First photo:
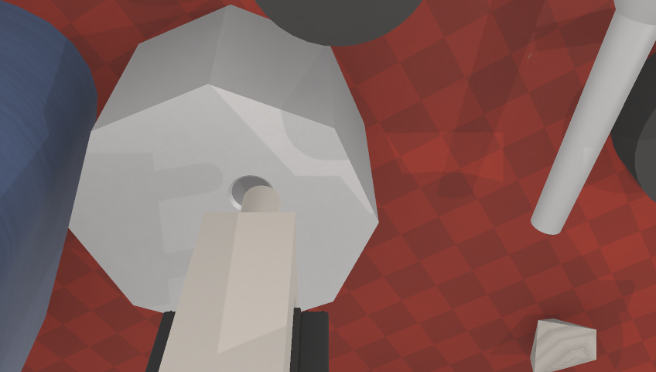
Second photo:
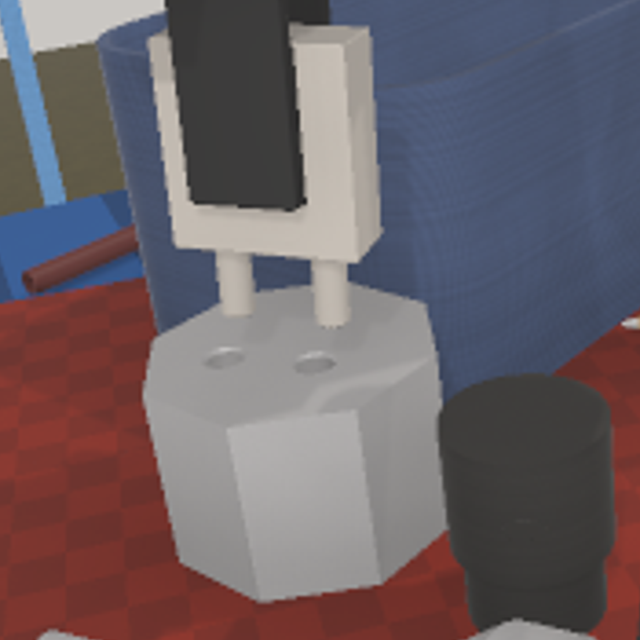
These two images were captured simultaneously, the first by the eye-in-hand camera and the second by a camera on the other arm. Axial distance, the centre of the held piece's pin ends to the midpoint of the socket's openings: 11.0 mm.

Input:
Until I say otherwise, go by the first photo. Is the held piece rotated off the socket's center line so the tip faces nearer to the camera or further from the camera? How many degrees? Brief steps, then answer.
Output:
If it were straight, the held piece would be seen about 40° from end-on
It's seen about 38° from end-on
Its tail end leans 40 - 38 = 2° nearer to the camera, so its tip points further from the camera
Answer: Further, 2 degrees
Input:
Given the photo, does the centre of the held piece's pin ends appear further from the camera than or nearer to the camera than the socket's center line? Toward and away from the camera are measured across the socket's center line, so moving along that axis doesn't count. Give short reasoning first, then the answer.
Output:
The first photo: tip at [265, 244], socket at [254, 233]
The second photo: tip at [286, 317], socket at [268, 360]
Let g be the gap along the axis, d the offset away from the first photo's camera, and s the offset to the right in the first photo
s ≈ 2.1 mm
In the first photo it looks 1.7 mm out along the axis: 0.64 g + 0.77 d - 0.01 s = 1.7
In the second photo it looks 4.4 mm across the axis (right is positive): -0.82 d - 0.57 s = 4.4
Solving: g = 10.9 mm, d = -6.8 mm
Answer: Nearer
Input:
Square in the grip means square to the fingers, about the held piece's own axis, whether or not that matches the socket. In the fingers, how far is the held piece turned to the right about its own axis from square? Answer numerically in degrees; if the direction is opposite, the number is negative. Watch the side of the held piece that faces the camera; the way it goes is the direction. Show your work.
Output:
Across its tip, its midline runs from [247, 244] to [282, 244]
Square in the fingers, that would run from [247, 244] to [282, 244]
So it's rolled about 0°
Answer: 0
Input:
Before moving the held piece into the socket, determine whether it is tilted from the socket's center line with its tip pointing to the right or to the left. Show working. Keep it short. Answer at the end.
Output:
Tip at [265, 244]
20 mm back along its center line: [254, 327]
If it were straight, that would be at [258, 332]
The difference has a component of 4.6 px to the left
At about 6.85 px/mm, that's 4.6 / 6.85 = 0.7 mm
Its tail end leans asin(0.7 / 20) = 2° that way, so its tip points to the right
Answer: Right
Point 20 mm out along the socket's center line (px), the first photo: [246, 309]
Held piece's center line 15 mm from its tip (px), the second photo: [278, 241]
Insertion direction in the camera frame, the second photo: [0.09, 0.90, 0.44]
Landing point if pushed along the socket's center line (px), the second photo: [294, 370]
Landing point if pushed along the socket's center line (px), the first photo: [268, 206]
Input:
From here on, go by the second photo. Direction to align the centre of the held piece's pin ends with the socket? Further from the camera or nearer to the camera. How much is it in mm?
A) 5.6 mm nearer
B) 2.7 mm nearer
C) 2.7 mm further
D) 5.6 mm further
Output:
D
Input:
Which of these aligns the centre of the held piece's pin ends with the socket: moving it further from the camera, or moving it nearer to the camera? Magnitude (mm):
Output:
Further, 5.6 mm
